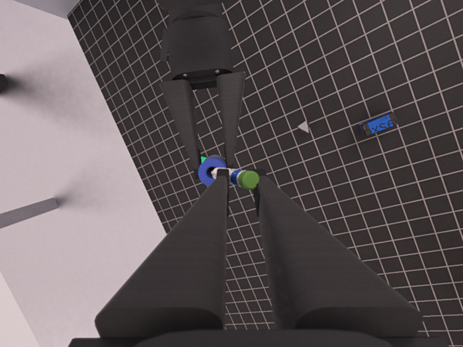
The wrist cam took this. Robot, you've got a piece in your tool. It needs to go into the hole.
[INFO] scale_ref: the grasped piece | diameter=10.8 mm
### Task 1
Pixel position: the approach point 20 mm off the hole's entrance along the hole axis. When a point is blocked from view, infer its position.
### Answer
(210, 175)

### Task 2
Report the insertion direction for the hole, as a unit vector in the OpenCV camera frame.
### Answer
[-0.01, -0.12, 0.99]

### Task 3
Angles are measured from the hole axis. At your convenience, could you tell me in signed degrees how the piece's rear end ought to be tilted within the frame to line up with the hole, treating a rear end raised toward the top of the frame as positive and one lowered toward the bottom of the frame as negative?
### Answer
-3°

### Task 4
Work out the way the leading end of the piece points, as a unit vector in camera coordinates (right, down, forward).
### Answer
[-0.35, -0.06, 0.94]

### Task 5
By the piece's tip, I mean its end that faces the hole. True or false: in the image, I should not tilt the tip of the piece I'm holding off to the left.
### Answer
True

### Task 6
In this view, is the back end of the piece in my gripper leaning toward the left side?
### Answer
No

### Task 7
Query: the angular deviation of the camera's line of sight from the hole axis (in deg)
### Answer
8 degrees

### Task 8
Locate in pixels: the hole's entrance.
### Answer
(212, 172)

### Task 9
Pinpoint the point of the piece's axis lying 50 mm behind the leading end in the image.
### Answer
(229, 175)

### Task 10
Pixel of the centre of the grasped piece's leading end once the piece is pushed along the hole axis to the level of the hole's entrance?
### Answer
(212, 170)

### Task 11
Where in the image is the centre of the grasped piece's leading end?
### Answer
(211, 172)

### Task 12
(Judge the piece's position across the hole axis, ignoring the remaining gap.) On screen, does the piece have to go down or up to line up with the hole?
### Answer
Down

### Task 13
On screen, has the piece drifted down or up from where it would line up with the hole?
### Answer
Up

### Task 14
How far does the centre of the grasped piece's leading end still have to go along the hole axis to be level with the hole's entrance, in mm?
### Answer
Can't tell exactly when looking along the axis: probably 4 to 28 mm. A side view would help.
